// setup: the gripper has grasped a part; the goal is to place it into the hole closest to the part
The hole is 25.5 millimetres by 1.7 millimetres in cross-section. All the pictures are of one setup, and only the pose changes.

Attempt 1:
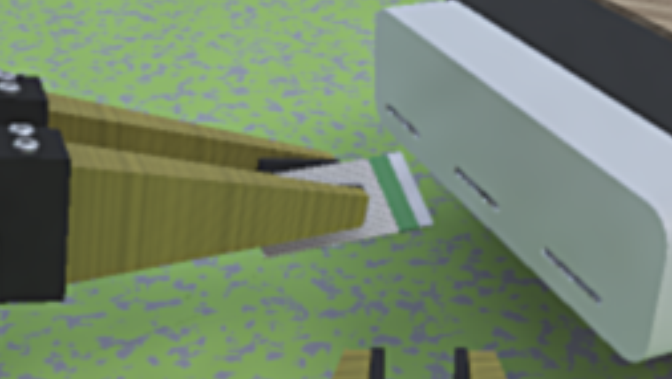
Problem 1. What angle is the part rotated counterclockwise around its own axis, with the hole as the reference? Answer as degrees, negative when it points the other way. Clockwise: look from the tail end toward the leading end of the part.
-27
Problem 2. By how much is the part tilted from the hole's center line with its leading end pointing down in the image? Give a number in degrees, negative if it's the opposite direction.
0

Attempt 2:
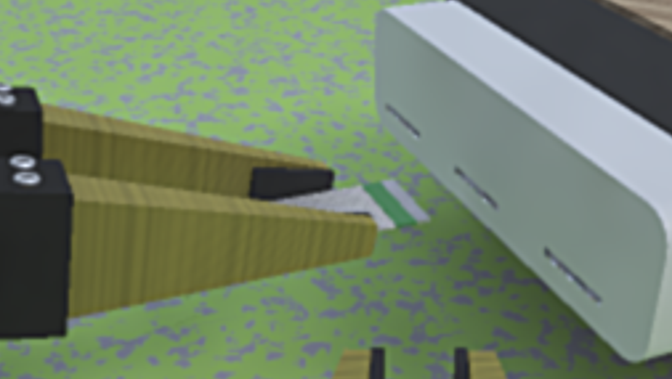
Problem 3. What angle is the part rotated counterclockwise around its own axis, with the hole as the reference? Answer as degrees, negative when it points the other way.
0
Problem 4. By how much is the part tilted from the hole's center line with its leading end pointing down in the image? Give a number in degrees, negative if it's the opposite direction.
0

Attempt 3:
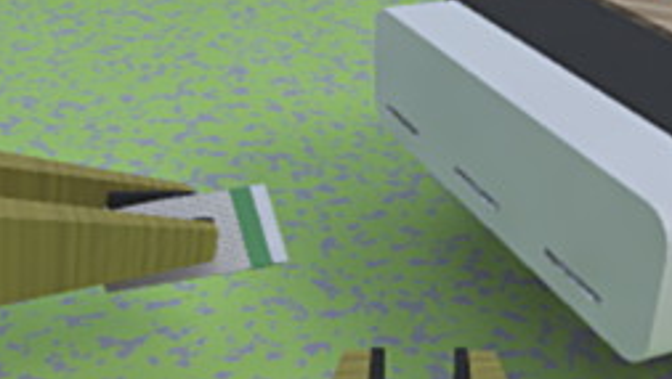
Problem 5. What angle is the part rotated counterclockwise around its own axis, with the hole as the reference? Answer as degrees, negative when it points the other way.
-29
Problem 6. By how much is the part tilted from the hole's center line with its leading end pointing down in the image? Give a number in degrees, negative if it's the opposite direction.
1

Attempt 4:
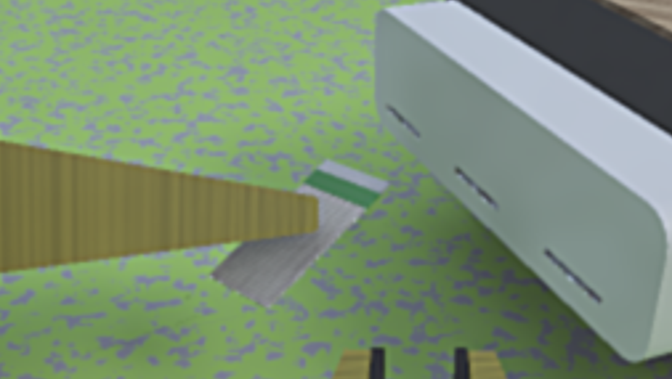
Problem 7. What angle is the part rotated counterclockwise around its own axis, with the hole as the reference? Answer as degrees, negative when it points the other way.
0
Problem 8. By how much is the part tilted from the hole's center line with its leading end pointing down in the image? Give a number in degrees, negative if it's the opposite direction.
-31

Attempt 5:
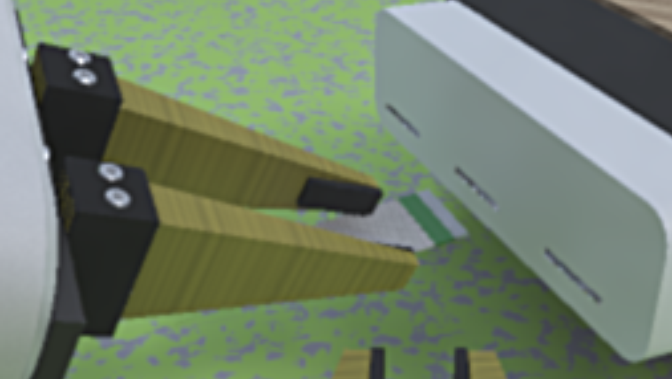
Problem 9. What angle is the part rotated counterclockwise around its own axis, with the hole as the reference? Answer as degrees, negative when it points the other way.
-4
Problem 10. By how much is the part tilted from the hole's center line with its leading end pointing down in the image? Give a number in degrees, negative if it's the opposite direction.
-6

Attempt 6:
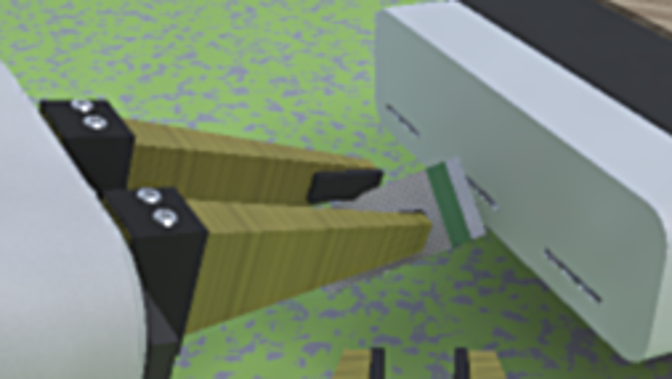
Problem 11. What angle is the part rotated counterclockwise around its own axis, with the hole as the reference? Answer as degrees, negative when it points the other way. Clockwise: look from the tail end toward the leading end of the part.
-33
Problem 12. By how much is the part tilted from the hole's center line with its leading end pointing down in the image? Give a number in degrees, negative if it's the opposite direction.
-10

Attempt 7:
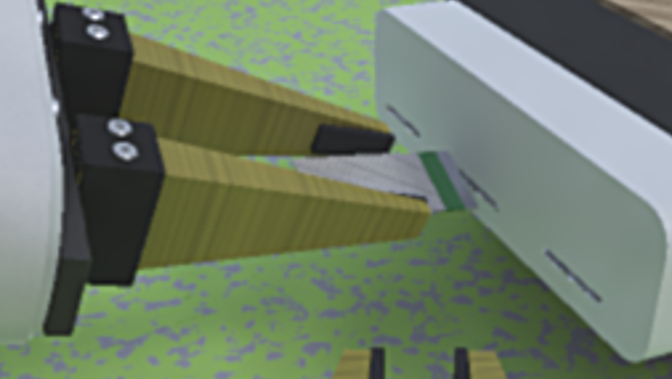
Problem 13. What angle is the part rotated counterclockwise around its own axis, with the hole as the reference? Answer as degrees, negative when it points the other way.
-15
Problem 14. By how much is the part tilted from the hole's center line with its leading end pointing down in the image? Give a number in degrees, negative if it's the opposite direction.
6

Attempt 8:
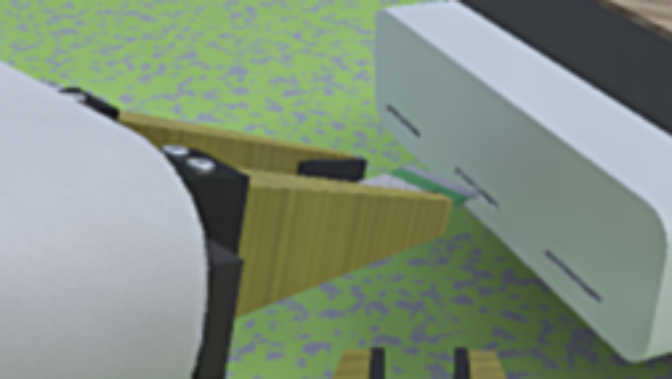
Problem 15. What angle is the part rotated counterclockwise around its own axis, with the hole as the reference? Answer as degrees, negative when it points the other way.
2
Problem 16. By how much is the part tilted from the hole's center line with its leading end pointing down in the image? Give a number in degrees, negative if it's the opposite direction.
-6
